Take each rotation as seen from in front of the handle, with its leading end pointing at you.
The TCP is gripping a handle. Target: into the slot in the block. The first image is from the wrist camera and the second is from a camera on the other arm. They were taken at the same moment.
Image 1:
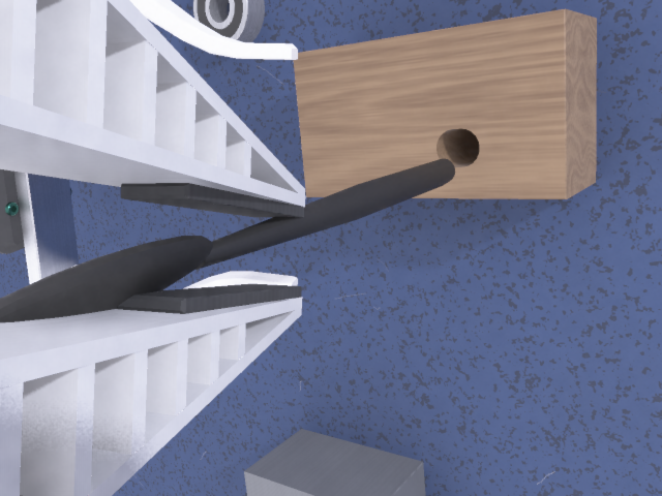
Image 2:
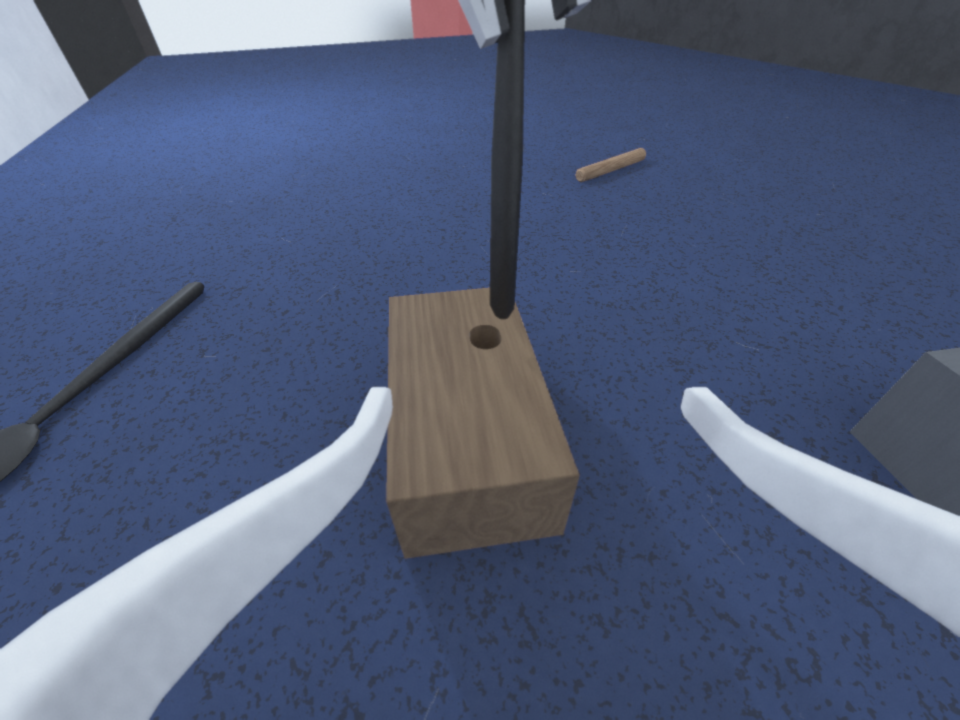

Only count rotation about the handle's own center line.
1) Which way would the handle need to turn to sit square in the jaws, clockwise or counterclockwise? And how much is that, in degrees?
28° counterclockwise
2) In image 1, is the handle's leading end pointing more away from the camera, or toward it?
Away
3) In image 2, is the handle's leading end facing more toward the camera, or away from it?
Away
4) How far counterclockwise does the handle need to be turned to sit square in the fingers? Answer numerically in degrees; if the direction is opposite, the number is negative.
28
